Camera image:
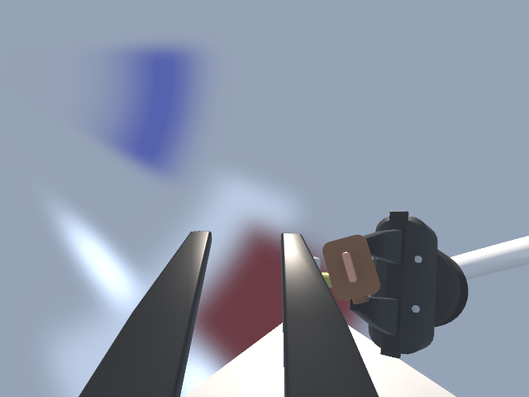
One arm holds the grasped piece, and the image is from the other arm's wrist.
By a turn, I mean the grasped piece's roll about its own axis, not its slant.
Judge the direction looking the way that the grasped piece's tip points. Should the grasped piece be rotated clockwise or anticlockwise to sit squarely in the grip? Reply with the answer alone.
Anticlockwise

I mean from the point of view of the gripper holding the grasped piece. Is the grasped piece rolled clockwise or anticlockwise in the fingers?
Clockwise

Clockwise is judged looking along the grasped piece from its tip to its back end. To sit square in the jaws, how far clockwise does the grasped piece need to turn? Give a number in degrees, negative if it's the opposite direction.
21.3

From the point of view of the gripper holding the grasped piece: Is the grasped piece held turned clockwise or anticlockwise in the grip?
Clockwise
